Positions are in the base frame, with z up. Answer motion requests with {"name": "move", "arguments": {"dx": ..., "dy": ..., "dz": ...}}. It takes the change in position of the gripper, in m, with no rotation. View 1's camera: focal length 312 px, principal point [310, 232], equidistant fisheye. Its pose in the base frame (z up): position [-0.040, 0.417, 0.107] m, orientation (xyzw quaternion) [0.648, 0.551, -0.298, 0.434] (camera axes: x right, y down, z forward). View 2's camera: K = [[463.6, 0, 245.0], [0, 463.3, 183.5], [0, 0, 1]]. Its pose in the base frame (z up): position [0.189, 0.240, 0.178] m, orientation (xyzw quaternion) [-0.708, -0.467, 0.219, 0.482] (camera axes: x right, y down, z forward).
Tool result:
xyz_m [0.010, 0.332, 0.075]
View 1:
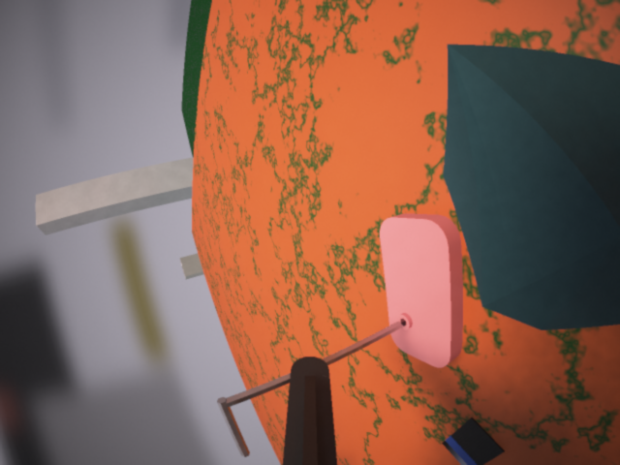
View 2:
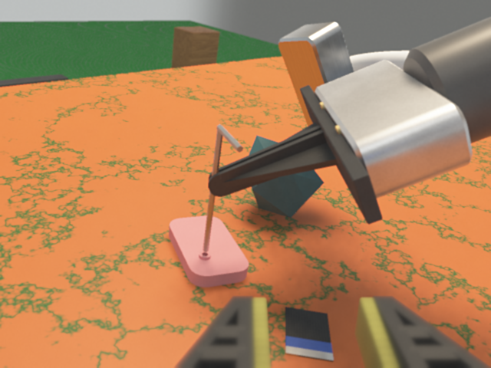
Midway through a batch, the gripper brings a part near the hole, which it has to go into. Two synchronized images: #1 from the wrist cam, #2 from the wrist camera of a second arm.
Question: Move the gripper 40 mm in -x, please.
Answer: {"name": "move", "arguments": {"dx": -0.040, "dy": 0.000, "dz": 0.000}}
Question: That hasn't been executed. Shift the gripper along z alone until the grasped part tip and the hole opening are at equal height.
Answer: {"name": "move", "arguments": {"dx": 0.000, "dy": 0.000, "dz": -0.002}}
